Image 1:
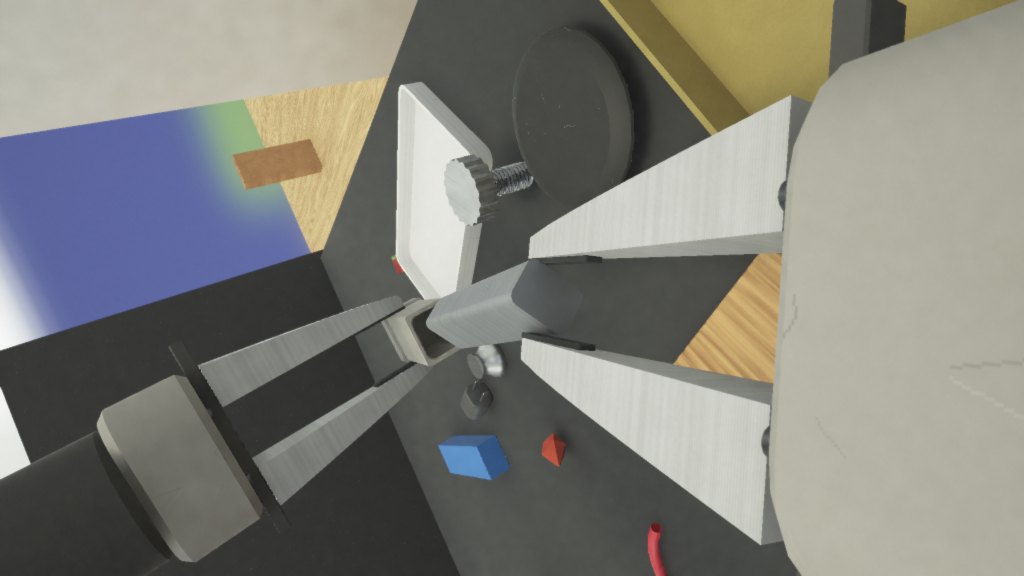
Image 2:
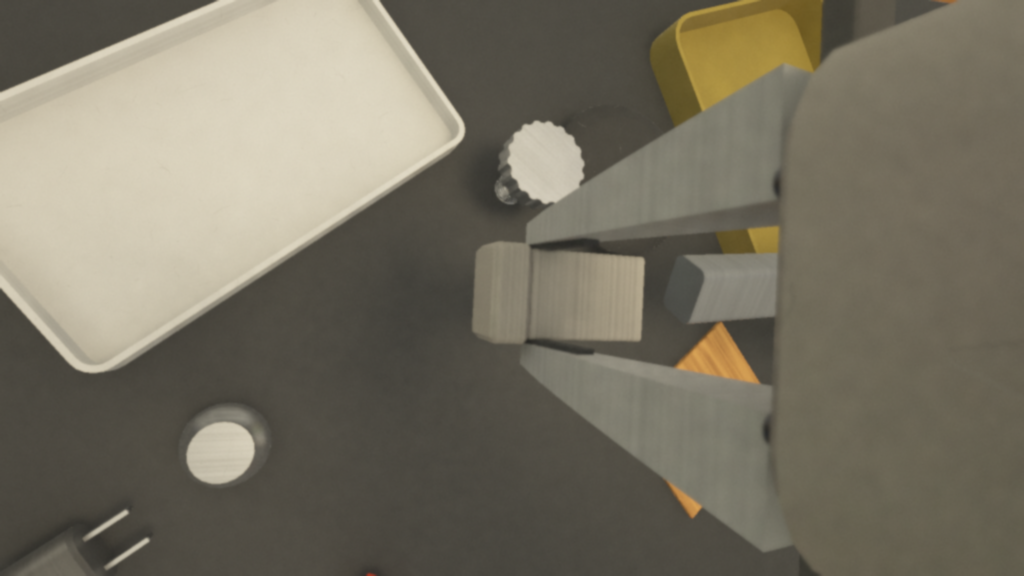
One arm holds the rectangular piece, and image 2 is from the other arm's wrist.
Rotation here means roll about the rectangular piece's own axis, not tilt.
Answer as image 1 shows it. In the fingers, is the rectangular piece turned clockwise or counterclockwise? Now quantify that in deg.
29° clockwise
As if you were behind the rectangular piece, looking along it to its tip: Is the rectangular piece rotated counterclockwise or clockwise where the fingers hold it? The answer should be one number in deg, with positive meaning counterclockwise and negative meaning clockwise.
-29
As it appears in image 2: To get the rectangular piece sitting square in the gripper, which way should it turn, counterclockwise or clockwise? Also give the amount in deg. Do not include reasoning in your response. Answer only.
29° clockwise
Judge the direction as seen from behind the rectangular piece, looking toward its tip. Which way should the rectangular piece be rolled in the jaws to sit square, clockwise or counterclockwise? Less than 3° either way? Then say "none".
Counterclockwise
